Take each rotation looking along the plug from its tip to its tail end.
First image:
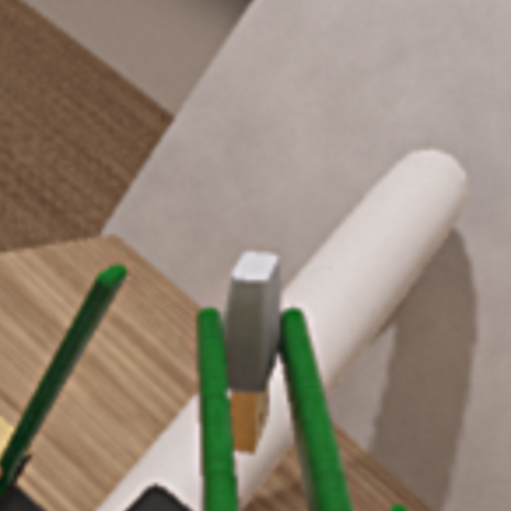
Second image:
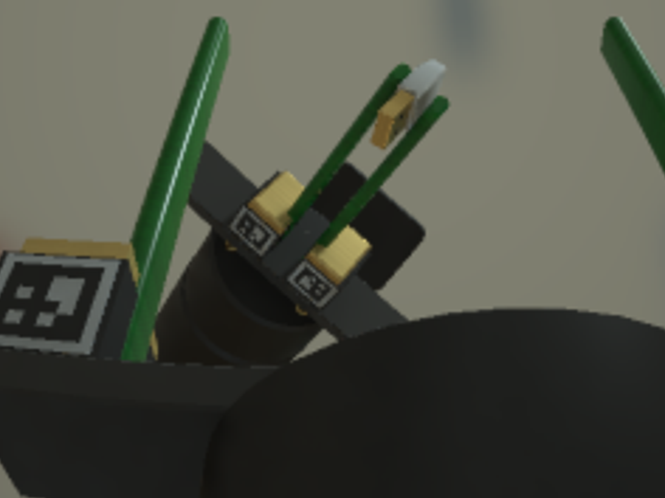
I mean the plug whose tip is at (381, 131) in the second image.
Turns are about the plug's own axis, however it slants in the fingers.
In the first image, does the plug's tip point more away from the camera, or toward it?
away
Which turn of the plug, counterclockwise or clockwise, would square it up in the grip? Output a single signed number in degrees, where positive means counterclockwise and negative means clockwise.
-16
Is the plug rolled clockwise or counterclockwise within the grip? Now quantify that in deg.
counterclockwise, 16°
